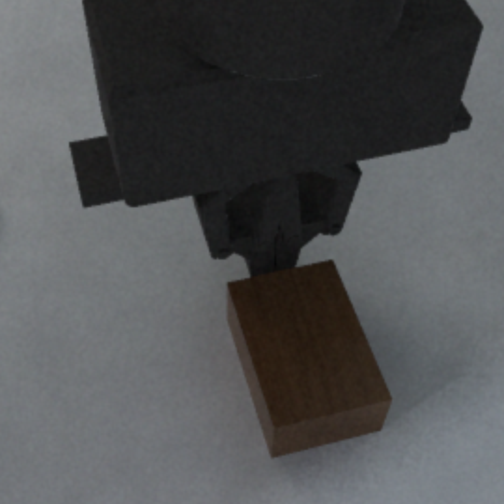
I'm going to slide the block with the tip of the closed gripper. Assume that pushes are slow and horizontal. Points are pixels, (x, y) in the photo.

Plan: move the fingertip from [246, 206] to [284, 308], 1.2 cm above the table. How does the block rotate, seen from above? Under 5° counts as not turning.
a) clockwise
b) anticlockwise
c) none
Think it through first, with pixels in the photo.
In the photo, it goes mostly down.
The center of mass is at [302, 355].
The push's line passes through the center of mass.
Pushing down, through the center of mass, slides it with almost no turn.
Answer: c
